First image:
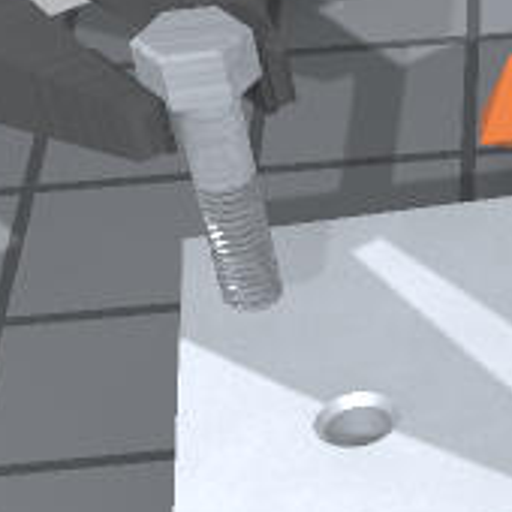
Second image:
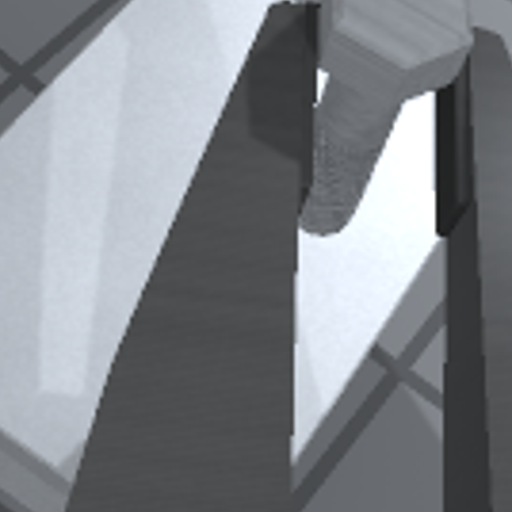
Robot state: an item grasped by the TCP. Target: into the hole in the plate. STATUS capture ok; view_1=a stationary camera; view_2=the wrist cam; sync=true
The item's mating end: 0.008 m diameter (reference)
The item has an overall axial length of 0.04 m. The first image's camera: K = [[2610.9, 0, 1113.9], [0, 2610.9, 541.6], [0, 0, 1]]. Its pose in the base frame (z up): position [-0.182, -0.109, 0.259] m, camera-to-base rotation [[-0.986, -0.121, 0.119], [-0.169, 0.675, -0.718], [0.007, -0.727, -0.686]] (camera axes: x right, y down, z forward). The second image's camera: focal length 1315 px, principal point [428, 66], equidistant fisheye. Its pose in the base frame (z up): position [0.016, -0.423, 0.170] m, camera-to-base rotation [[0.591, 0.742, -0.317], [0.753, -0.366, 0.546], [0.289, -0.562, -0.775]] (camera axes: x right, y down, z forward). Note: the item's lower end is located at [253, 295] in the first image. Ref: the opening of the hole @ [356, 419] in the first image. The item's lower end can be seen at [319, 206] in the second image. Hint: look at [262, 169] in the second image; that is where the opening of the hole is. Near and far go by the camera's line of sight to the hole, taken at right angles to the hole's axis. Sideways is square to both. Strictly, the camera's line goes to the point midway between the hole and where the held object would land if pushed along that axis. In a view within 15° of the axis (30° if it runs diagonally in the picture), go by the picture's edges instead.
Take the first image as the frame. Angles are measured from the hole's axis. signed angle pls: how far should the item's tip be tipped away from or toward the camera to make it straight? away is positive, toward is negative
+2°
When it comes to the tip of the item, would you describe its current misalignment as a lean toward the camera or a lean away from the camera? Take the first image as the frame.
Toward
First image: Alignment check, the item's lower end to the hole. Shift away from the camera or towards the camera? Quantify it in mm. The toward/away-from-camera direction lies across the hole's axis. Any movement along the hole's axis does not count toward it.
towards, 10.7 mm
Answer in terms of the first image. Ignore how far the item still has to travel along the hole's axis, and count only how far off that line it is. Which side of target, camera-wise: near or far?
Far.
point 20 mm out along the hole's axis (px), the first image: [327, 301]
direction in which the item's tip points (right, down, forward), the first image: [-0.02, 0.76, 0.65]
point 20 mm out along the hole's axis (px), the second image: [295, 81]
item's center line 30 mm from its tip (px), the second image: [379, 56]
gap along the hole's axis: 15.6 mm
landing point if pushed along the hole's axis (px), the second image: [290, 267]
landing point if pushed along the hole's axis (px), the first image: [278, 386]
